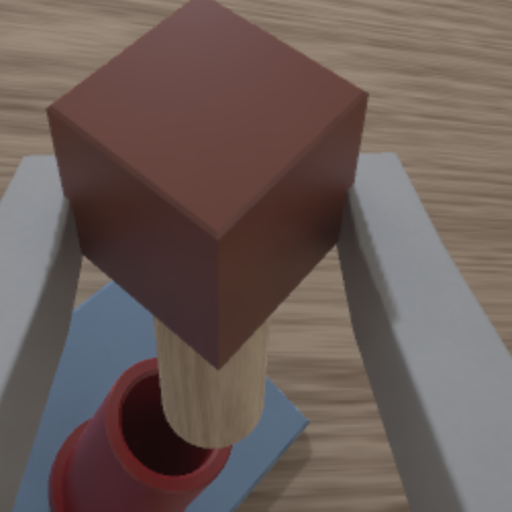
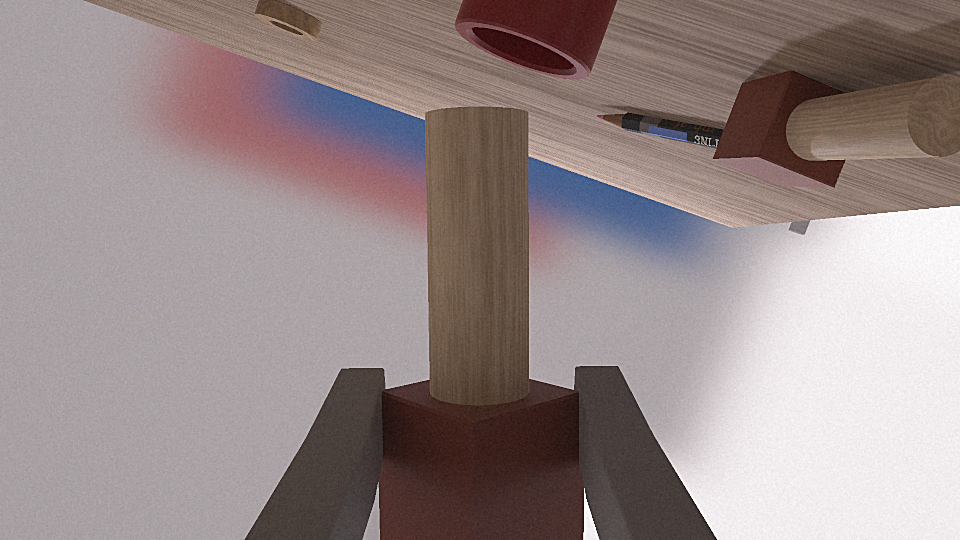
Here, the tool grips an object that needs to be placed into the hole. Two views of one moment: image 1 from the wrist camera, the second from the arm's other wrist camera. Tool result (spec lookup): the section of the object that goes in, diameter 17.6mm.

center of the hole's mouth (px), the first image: [171, 421]
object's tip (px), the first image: [213, 396]
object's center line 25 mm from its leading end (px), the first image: [212, 325]
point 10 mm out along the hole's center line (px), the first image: [189, 398]
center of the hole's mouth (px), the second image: [521, 52]
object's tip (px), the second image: [476, 113]
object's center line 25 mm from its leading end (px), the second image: [478, 260]
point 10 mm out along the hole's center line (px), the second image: [501, 109]
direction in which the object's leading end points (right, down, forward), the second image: [-0.01, -1.00, -0.10]
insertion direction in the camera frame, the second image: [0.34, -0.94, -0.09]
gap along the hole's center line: 12 mm
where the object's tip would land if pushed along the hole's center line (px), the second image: [501, 45]
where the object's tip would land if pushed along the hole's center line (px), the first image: [190, 423]
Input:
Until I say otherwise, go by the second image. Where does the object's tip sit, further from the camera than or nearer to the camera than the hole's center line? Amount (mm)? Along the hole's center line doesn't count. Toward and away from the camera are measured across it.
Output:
0 mm
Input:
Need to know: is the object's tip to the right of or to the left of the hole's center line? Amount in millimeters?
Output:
4 mm left
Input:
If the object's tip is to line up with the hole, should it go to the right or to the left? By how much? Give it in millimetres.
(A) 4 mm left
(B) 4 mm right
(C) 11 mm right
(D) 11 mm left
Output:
B
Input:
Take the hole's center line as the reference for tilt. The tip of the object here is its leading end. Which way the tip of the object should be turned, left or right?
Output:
It should be turned to the right.
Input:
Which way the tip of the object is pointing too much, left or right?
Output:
It points too much to the left.
